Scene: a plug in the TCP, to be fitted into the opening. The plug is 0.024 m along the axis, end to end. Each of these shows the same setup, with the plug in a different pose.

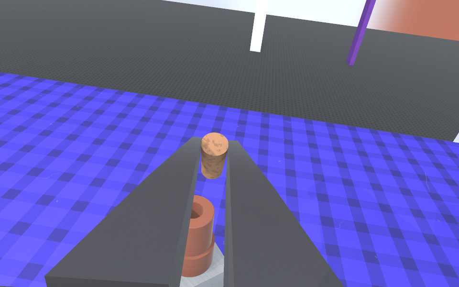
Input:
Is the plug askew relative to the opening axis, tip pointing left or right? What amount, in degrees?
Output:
0 degrees

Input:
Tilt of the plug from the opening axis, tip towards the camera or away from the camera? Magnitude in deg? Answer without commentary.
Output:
22 degrees away

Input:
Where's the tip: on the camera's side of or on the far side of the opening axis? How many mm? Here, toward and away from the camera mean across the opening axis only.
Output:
0.4 mm to the far side
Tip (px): (211, 169)

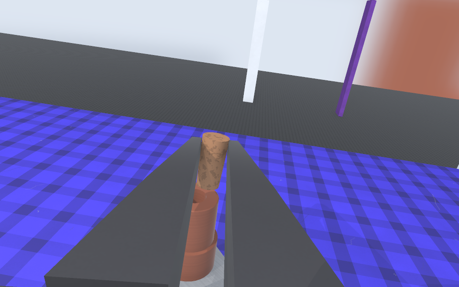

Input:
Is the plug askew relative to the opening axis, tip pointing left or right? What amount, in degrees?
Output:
4 degrees left

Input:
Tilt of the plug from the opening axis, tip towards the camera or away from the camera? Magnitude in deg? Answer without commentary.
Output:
5 degrees towards

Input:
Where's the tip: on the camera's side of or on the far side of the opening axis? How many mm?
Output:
4.0 mm to the camera's side
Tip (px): (207, 184)
